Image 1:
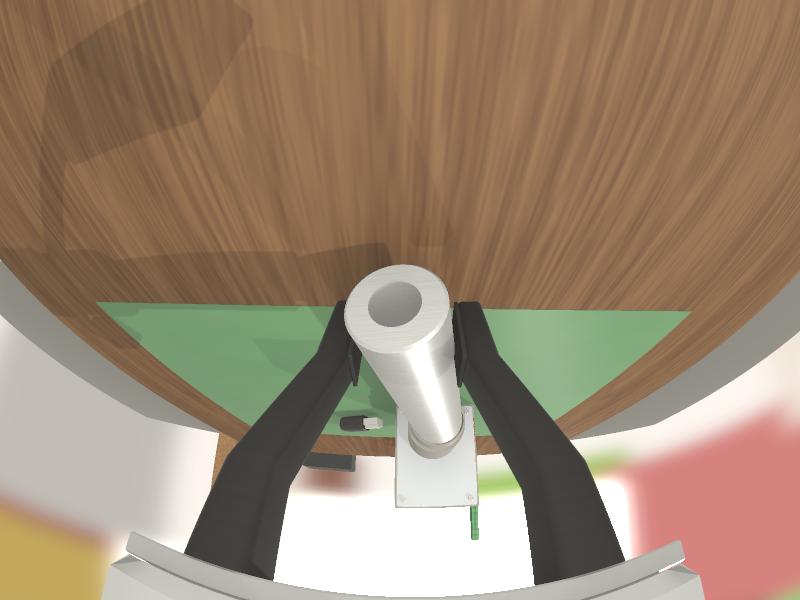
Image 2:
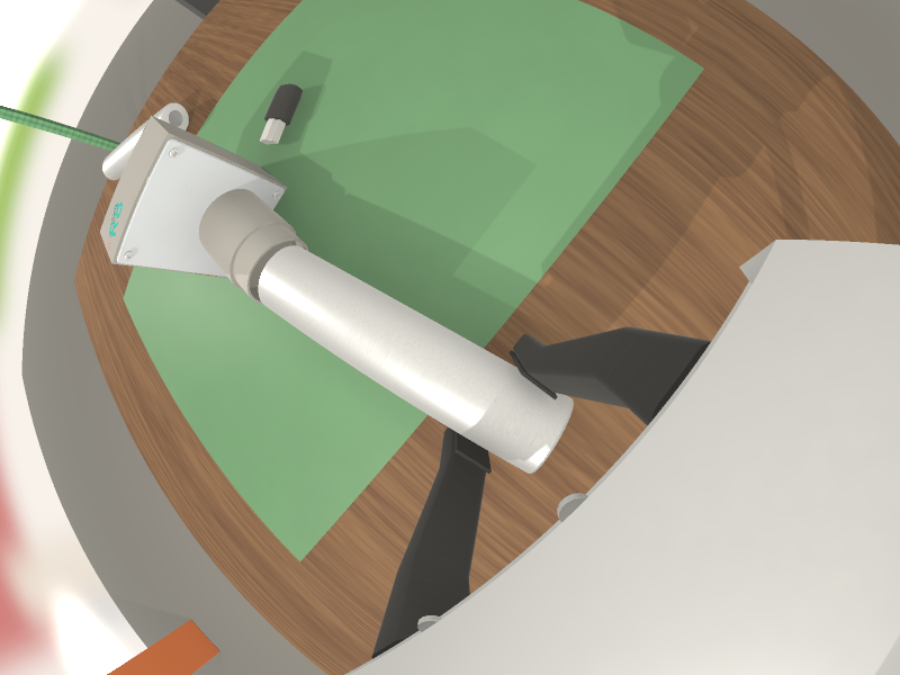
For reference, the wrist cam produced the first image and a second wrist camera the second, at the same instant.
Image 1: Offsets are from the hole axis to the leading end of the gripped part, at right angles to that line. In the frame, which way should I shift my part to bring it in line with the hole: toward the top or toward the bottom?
top

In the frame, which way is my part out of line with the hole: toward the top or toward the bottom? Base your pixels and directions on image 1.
bottom

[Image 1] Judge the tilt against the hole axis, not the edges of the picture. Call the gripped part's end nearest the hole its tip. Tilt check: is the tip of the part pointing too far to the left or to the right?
right
